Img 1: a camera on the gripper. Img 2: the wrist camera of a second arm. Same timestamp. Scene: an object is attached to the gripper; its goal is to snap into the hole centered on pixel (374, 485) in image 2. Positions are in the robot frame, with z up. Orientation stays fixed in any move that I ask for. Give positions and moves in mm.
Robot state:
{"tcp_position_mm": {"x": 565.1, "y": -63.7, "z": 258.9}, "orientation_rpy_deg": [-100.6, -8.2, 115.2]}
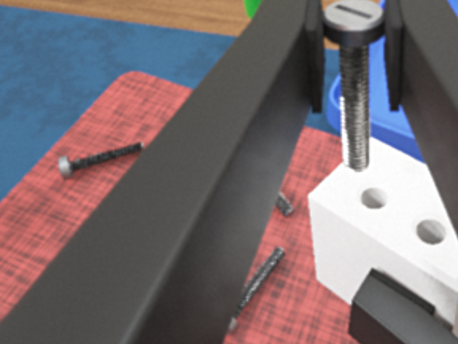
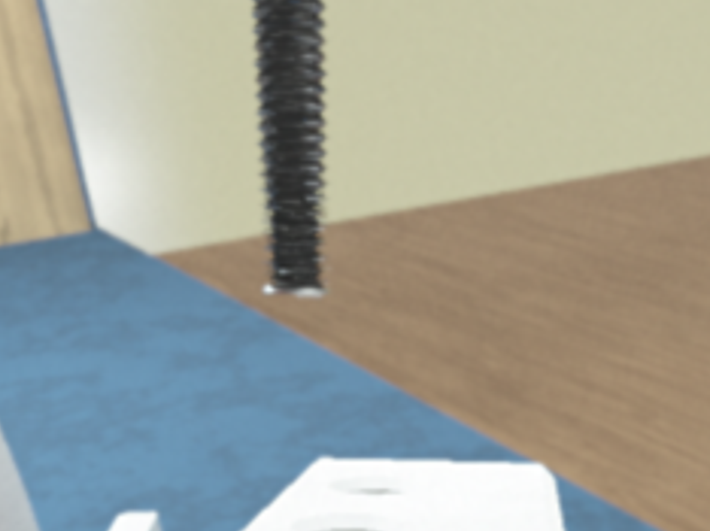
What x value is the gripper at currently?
565.1
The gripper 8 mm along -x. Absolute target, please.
{"x": 557.1, "y": -63.7, "z": 258.9}
